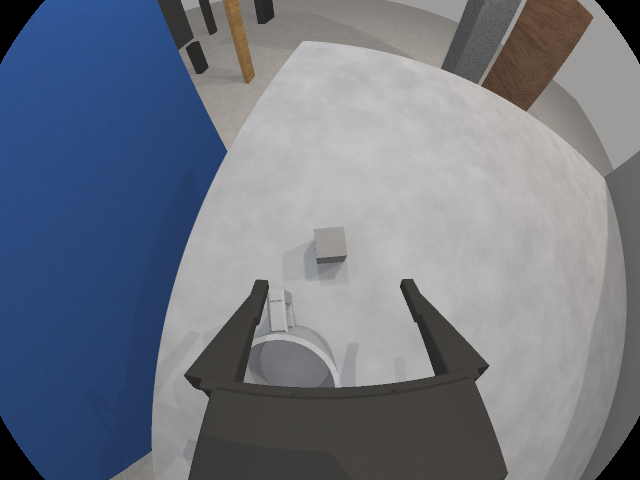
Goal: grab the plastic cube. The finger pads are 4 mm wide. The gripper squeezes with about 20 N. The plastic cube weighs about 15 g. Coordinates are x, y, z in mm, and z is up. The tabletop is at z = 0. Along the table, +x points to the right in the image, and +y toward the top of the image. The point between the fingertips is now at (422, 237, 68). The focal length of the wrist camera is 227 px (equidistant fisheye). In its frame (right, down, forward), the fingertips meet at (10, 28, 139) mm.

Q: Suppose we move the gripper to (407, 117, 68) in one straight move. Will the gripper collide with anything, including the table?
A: Yes

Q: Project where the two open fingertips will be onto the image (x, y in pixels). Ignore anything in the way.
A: (250, 448) and (374, 450)
